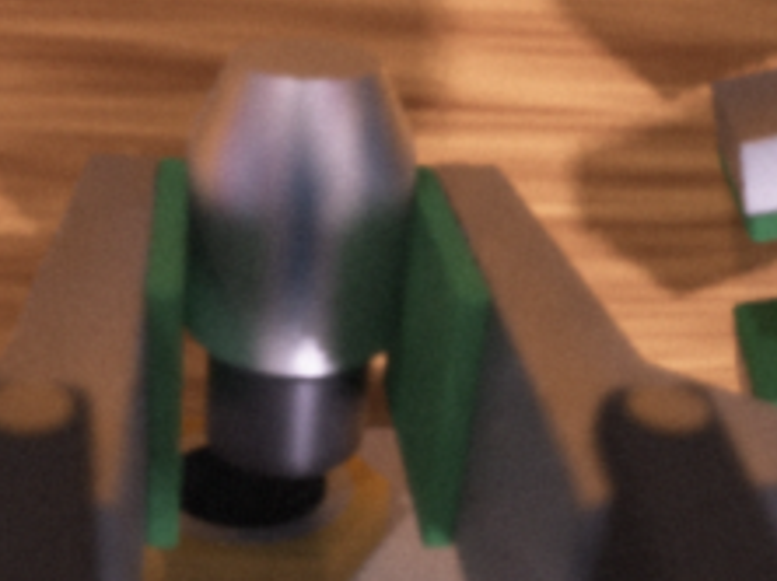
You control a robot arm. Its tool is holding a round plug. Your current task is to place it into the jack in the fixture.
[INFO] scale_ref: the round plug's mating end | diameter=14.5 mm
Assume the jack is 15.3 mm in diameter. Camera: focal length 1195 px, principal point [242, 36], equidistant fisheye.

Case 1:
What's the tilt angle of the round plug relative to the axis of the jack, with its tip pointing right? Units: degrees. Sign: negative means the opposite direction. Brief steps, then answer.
Tip at [282, 450]
30 mm back along its center line: [302, 147]
If it were straight, that would be at [295, 141]
The difference has a component of 7.0 px right
At about 12.1 px/mm, that's 7.0 / 12.1 = 0.6 mm
Its back end leans asin(0.6 / 30) = 1° that way, so its tip points left
Answer: -1
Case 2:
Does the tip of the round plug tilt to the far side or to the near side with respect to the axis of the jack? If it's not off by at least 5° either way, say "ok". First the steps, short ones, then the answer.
If it were straight, the round plug would be seen about 58° from end-on
It's seen about 55° from end-on
Its back end leans 58 - 55 = 3° to the near side, so its tip points to the far side
Answer: ok
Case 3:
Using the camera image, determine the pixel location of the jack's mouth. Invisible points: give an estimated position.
[244, 482]
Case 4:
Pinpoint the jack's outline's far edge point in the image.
[247, 440]
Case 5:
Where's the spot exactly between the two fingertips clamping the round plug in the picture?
[289, 275]
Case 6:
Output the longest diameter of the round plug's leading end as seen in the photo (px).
110
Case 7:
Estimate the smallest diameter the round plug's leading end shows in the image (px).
62
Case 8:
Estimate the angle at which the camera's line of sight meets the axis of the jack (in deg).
57
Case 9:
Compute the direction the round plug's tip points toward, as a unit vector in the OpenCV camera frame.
[-0.04, 0.96, 0.26]
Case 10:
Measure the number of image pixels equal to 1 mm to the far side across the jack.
5.9
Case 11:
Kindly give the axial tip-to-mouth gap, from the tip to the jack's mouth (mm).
2.4
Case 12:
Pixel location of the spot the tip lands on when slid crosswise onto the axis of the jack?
[245, 460]
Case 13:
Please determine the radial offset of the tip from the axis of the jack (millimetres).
3.9
